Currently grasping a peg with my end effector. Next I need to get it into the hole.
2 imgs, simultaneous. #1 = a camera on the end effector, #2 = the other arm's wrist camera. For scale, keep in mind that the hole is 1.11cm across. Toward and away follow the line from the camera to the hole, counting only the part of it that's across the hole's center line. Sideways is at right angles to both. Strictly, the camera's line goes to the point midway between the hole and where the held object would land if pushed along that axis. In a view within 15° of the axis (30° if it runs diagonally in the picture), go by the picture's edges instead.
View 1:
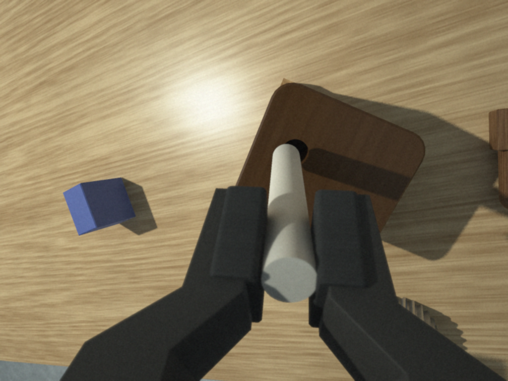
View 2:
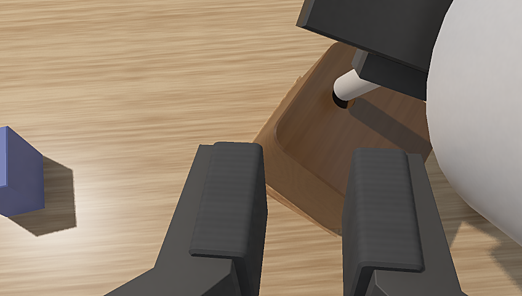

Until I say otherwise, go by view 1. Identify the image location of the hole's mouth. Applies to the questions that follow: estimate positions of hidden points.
[294, 152]
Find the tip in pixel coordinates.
[286, 157]
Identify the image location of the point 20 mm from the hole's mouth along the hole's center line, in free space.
[294, 163]
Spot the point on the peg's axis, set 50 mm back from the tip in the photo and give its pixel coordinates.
[287, 219]
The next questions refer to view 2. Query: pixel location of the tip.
[345, 88]
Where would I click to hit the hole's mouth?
[343, 96]
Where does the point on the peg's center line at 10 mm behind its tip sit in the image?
[356, 82]
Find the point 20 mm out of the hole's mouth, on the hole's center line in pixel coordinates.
[366, 79]
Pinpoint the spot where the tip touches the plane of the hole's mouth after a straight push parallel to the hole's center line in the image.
[336, 95]
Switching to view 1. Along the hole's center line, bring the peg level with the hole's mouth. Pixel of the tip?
[286, 153]
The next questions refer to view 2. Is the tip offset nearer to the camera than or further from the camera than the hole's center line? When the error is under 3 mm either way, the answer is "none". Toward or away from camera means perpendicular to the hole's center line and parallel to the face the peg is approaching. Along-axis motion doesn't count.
none
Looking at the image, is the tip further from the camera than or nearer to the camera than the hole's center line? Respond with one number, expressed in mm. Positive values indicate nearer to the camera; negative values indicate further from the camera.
2
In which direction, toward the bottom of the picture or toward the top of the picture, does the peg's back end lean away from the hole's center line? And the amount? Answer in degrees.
Down, 6°
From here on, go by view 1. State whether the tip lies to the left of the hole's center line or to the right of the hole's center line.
Left
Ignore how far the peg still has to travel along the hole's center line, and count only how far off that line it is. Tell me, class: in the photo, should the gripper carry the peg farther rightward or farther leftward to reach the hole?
It should carry it farther rightward.
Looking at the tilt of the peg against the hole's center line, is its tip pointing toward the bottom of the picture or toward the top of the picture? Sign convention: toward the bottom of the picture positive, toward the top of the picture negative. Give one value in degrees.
-7
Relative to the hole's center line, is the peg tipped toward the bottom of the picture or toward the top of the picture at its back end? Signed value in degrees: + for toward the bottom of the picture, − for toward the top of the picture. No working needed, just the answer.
7
